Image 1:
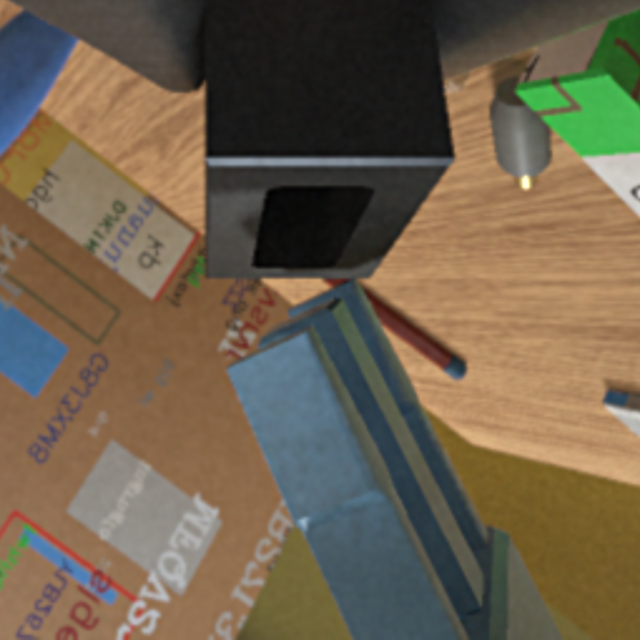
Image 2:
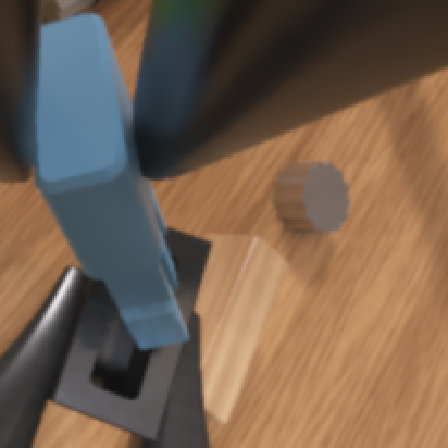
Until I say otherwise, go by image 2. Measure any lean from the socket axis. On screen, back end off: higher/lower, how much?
Higher, 22°

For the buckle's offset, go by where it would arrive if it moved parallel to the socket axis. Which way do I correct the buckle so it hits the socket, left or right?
left

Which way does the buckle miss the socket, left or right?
right

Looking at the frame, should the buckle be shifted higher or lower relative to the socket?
Lower

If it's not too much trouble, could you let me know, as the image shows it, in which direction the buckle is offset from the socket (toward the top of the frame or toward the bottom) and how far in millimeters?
Toward the top of the frame, 5.4 mm

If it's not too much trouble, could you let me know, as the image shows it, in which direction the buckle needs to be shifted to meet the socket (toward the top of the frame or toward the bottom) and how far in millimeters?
Toward the bottom of the frame, 5.4 mm

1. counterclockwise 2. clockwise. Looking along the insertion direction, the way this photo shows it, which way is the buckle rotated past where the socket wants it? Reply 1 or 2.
1

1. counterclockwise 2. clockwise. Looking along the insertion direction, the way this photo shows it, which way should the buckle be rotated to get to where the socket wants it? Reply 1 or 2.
2

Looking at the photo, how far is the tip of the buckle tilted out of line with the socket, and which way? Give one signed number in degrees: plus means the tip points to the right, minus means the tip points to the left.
19°

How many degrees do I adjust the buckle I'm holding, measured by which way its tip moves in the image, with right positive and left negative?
-19°
